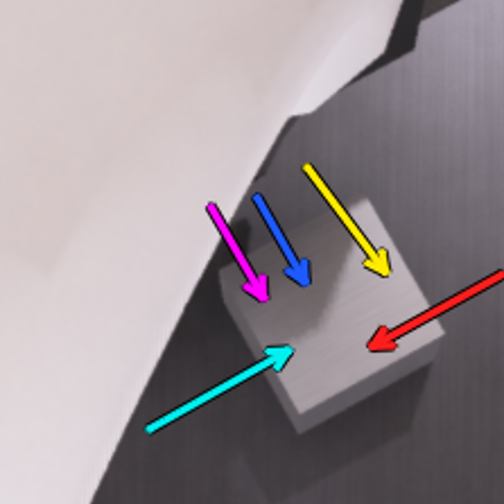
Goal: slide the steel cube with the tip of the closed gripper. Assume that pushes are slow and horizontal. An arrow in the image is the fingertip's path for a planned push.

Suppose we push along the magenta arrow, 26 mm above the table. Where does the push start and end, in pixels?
From (210, 206) to (263, 297)

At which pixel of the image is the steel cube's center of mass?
(330, 317)

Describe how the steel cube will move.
It slides, and turns counterclockwise by about 10° (seen from above).
